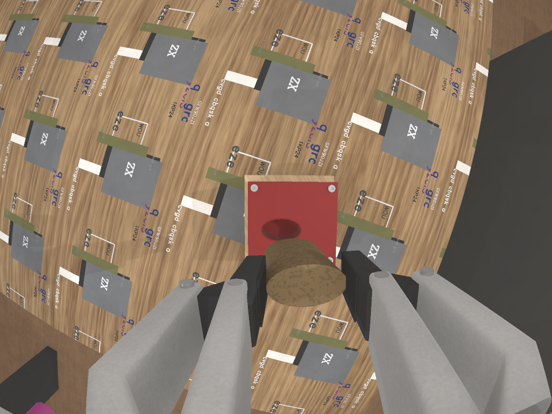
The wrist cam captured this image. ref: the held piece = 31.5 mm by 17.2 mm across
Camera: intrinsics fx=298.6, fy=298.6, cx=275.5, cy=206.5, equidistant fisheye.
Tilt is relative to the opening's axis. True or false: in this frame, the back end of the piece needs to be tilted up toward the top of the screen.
False
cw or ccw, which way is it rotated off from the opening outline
ccw
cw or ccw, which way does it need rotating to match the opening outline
cw
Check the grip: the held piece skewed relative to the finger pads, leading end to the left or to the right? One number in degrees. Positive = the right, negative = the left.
-5
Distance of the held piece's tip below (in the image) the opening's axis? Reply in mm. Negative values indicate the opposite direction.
+0.1
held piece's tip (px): [291, 253]
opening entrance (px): [281, 230]
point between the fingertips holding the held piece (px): [304, 273]
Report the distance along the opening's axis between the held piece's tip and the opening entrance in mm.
Unclear from nearly end-on: roughly 66 to 92 mm. A look from the side would settle it.
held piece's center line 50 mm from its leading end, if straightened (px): [300, 281]
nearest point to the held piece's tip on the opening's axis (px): [287, 252]
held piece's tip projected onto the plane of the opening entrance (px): [284, 230]
